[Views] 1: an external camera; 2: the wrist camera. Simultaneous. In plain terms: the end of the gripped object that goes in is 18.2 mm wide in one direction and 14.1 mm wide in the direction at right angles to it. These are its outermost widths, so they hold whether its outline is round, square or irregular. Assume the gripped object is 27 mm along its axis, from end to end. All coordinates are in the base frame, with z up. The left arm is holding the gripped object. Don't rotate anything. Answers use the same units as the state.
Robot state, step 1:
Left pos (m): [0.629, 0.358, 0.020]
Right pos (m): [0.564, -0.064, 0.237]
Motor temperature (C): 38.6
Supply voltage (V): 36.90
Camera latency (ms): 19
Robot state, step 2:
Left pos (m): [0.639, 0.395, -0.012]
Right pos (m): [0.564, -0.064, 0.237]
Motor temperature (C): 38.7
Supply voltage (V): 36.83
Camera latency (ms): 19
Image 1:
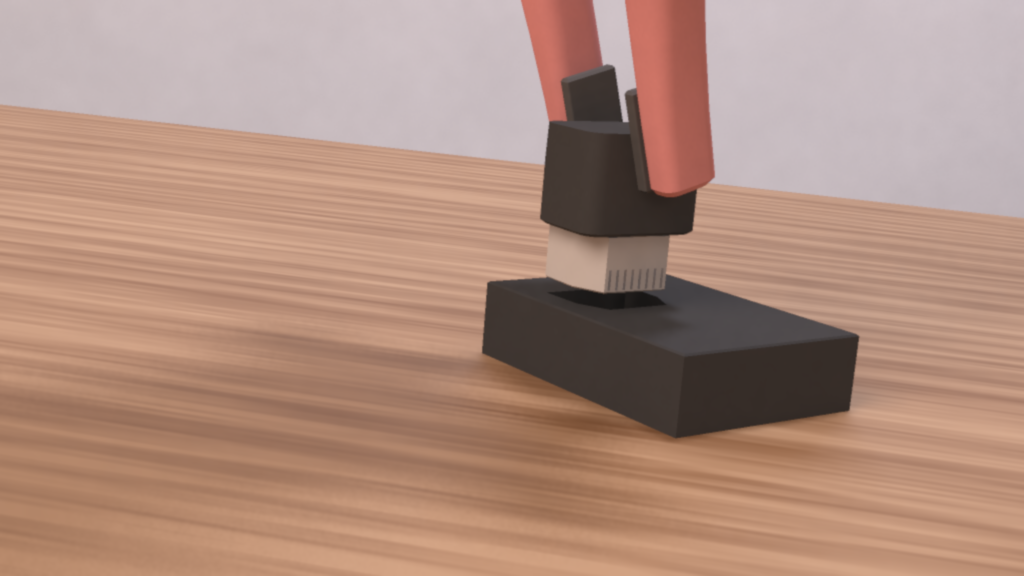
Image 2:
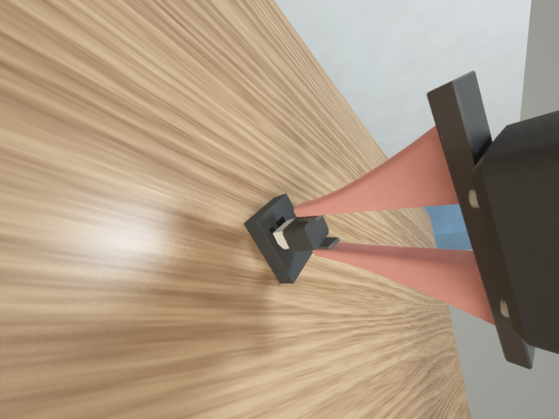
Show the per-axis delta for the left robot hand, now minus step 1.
[0.010, 0.037, -0.032]
